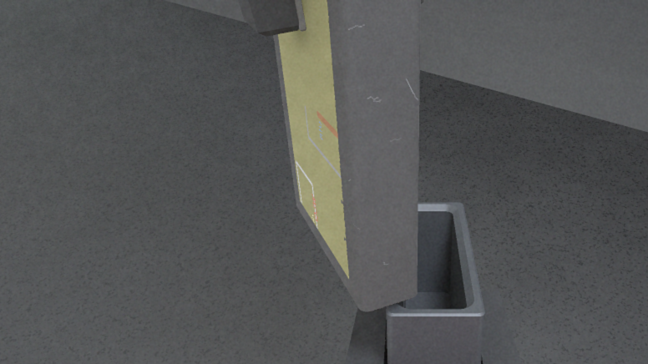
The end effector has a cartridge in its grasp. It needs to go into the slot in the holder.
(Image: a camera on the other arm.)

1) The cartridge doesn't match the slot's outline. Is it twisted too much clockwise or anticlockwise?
anticlockwise

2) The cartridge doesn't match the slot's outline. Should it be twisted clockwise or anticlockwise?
clockwise

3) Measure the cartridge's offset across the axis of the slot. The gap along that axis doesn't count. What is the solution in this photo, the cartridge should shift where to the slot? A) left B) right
B

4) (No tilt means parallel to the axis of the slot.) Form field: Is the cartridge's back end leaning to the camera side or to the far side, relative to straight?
The back end leans 6° to the camera side.

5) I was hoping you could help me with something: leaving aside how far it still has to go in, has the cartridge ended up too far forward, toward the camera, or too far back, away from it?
forward

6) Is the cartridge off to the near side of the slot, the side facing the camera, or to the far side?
near

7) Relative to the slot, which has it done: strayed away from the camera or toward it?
toward
